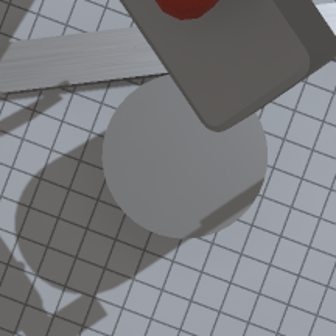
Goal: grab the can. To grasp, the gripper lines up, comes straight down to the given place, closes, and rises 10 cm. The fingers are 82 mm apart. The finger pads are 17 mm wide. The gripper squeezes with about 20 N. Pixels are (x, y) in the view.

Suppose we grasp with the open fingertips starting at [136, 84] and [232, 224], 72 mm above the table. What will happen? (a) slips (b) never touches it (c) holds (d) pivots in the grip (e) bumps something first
c
